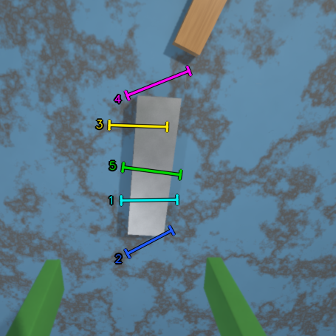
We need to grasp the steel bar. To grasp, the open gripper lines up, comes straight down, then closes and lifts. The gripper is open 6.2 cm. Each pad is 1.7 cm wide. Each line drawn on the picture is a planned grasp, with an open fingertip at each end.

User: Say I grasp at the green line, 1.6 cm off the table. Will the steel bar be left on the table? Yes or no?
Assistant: No
